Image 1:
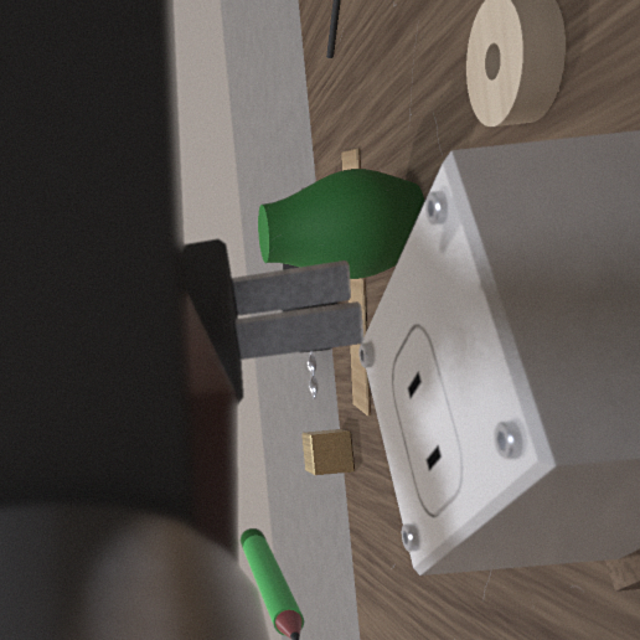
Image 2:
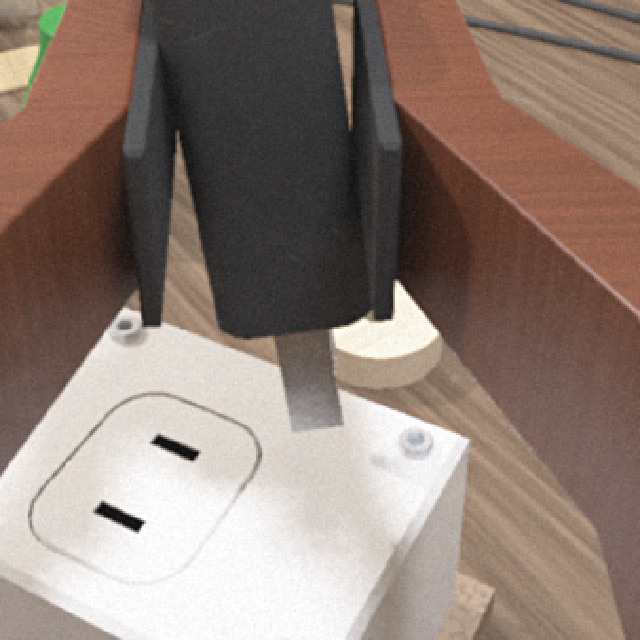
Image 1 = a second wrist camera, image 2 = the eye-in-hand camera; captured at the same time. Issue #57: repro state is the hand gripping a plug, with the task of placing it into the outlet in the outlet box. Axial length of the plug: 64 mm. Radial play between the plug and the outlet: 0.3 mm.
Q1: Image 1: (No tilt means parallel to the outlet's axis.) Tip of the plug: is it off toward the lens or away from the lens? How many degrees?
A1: Toward the lens, 10°

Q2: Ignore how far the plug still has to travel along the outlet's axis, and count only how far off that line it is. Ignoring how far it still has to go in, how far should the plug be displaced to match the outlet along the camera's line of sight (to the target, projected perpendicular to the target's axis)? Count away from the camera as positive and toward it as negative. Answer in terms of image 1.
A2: +9.7 mm

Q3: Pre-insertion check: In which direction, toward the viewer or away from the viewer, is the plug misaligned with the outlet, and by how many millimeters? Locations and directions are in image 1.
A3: Toward the viewer, 9.7 mm

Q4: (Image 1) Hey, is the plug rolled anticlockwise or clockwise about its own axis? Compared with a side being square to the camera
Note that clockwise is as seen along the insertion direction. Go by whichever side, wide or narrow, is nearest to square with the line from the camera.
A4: Clockwise

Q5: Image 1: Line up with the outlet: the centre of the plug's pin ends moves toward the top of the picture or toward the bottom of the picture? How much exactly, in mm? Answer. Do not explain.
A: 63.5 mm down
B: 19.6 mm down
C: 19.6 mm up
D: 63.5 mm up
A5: B

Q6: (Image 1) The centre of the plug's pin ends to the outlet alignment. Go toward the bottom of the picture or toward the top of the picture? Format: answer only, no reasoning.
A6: Down

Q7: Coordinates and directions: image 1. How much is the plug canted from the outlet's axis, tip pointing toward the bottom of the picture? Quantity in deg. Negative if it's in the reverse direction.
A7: -2

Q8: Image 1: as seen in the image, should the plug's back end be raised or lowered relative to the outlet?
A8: it should be raised.

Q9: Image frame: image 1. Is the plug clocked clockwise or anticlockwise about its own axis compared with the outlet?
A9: Anticlockwise

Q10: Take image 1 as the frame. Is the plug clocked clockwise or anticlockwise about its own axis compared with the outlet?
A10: Anticlockwise

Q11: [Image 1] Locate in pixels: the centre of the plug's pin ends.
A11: (355, 300)

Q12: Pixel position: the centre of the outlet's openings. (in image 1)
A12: (423, 421)

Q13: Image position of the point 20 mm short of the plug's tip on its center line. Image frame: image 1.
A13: (222, 319)

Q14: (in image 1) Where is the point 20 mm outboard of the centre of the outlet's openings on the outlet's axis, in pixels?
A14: (298, 432)

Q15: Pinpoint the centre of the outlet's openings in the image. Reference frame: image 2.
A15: (148, 481)

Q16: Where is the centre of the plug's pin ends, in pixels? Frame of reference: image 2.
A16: (316, 394)

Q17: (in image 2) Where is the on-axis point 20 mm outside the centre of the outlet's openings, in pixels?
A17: (135, 367)

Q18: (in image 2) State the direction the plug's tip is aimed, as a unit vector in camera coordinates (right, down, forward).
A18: [0.15, 0.89, 0.44]

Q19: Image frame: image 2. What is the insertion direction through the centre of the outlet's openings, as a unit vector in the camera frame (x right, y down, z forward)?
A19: [0.02, 0.83, 0.55]

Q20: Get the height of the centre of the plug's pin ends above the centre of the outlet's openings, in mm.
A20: 11.4 mm

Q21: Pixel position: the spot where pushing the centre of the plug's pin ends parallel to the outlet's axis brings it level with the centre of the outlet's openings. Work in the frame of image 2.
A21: (316, 456)

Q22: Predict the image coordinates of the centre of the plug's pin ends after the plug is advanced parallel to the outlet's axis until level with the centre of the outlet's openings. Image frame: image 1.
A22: (433, 292)

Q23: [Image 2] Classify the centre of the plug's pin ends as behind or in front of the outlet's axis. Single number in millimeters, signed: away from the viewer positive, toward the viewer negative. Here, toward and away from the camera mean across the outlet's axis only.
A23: 2.1

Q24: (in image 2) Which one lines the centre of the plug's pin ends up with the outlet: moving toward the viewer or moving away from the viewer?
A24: Toward
